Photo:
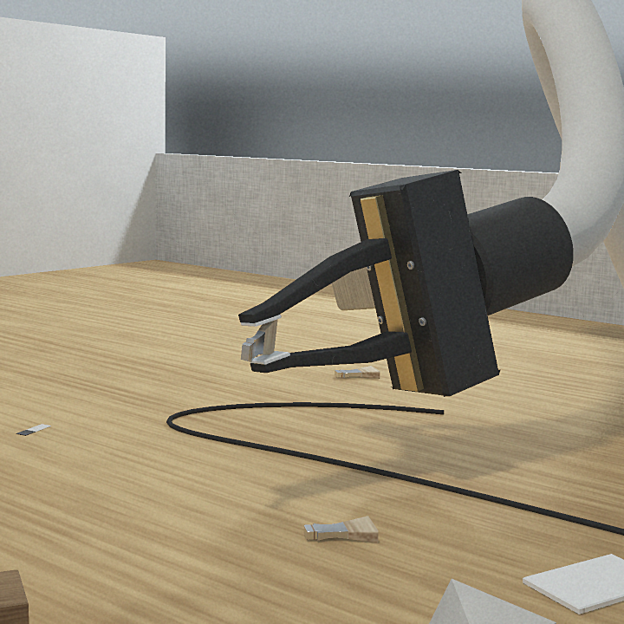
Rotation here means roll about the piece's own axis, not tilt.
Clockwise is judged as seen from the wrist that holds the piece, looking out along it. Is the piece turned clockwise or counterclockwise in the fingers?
Counterclockwise
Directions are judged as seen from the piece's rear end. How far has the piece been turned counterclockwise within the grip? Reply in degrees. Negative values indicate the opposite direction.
+21
